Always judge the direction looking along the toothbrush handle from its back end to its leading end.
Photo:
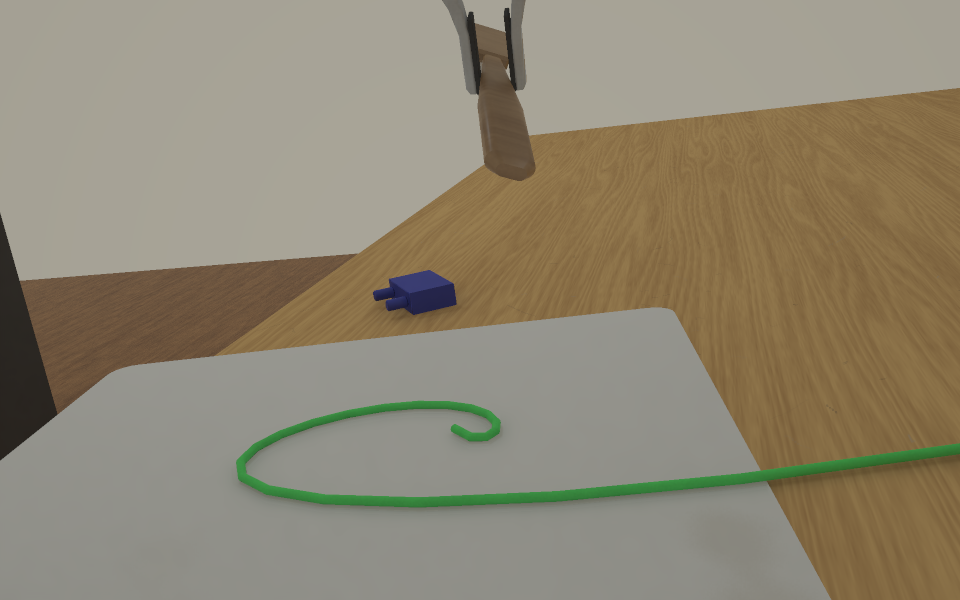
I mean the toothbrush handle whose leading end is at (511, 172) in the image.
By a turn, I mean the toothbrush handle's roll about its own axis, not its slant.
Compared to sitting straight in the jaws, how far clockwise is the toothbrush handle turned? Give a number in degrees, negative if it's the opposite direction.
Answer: -25
